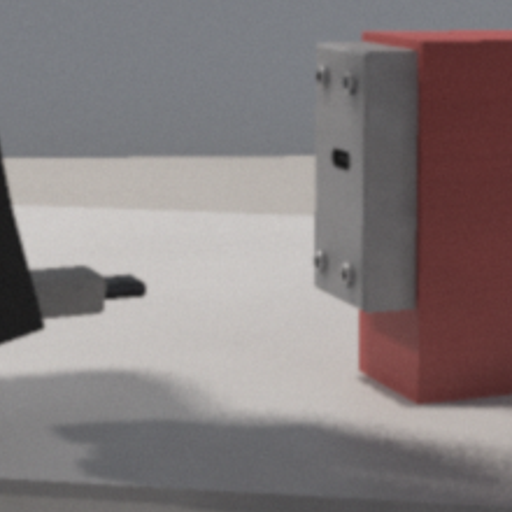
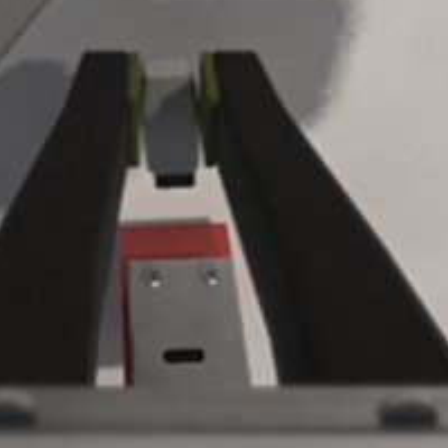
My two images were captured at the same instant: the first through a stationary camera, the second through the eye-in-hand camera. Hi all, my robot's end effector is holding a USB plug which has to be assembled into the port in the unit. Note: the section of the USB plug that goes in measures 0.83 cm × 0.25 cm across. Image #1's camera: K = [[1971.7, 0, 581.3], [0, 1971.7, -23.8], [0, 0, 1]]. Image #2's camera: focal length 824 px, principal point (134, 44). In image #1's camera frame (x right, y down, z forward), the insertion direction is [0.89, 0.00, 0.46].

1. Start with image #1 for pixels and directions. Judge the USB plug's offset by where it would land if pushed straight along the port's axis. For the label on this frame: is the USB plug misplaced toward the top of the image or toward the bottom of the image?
Bottom

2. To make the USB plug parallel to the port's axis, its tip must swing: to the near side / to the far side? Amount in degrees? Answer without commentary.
near side, 5°

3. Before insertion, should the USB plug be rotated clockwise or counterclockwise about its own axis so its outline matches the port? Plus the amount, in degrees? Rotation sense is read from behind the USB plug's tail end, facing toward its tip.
counterclockwise, 3°

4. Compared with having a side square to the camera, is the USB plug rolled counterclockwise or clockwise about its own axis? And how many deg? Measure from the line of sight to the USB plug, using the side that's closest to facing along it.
clockwise, 14°
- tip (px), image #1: (138, 285)
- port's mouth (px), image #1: (341, 159)
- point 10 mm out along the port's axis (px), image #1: (283, 161)
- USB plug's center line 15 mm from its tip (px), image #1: (44, 293)
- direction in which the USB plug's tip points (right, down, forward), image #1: [0.85, 0.00, 0.53]
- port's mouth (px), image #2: (184, 355)
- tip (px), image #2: (175, 184)
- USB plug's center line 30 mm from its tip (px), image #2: (166, 77)
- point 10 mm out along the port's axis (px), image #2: (186, 332)
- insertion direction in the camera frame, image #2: [0.00, 0.74, 0.68]
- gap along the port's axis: 34.5 mm
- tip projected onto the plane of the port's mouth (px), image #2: (170, 278)
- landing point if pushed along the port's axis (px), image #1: (342, 270)

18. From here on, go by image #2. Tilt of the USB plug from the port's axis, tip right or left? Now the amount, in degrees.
right, 5°

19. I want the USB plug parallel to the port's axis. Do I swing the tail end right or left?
right
